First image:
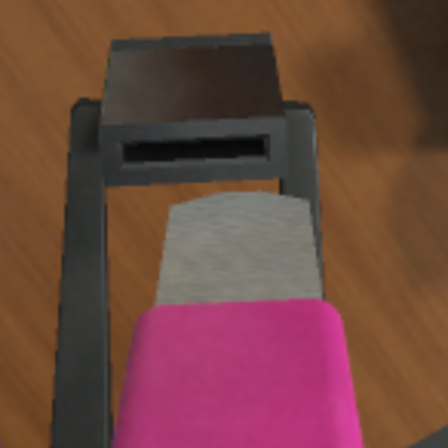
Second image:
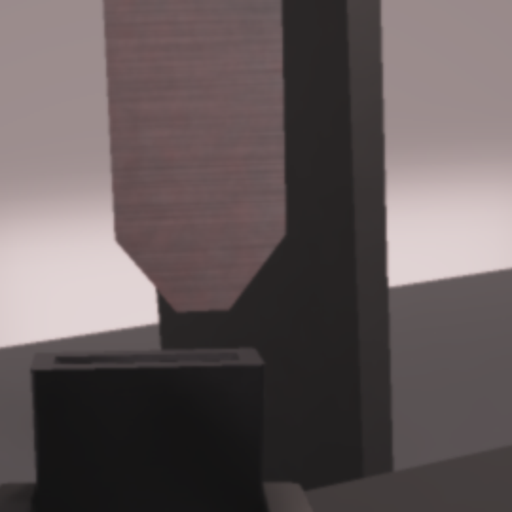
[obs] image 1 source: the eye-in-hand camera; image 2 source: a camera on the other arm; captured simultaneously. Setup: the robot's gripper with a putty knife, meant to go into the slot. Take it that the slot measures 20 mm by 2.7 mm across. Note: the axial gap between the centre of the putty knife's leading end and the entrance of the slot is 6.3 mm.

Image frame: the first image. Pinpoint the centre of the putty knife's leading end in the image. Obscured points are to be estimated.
[239, 194]

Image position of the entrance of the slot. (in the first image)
[193, 152]

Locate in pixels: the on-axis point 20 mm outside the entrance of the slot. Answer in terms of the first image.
[194, 199]

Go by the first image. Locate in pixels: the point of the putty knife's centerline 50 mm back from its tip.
[239, 298]

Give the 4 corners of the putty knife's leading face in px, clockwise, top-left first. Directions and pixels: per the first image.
[218, 192], [260, 191], [261, 196], [219, 197]

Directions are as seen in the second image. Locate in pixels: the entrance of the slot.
[146, 358]

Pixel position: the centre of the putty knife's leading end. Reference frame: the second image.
[202, 310]

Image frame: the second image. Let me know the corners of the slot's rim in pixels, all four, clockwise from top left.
[60, 357], [231, 354], [234, 359], [60, 362]

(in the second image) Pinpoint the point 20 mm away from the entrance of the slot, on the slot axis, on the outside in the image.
[144, 181]

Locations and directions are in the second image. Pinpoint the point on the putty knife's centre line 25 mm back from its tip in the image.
[194, 74]

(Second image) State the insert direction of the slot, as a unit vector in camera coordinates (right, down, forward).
[0.01, 0.95, 0.30]

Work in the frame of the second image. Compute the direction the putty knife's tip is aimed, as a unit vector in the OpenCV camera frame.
[0.04, 0.98, 0.20]

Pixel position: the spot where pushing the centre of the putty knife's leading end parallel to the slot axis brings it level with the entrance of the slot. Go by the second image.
[202, 365]

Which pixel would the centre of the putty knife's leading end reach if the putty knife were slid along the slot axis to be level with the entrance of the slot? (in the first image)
[238, 179]

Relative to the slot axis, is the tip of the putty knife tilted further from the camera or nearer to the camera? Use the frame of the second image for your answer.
Nearer

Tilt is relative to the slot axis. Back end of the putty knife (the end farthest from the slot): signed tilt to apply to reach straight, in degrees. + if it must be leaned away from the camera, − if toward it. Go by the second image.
-6°

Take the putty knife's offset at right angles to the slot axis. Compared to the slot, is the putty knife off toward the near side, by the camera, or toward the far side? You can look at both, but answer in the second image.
Toward the near side, 4.1 mm.

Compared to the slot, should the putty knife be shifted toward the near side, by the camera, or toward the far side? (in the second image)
Toward the far side, 4.1 mm.

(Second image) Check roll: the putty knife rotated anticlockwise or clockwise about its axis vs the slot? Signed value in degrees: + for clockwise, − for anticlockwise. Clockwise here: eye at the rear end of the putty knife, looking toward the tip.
0

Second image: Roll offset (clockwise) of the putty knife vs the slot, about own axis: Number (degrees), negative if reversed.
0

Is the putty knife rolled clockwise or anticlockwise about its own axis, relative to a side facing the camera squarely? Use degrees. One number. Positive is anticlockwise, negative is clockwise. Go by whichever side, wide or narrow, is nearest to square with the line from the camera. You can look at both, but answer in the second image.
5
